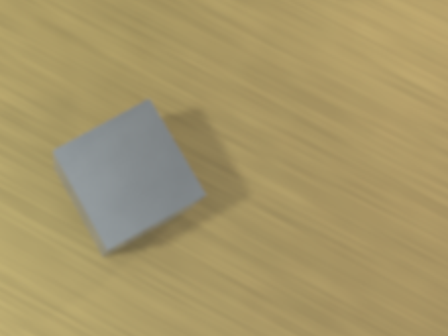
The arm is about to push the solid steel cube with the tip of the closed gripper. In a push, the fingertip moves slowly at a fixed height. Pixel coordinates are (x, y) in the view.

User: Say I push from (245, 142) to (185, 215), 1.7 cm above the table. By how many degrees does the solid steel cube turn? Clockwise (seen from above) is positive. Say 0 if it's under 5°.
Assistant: 35
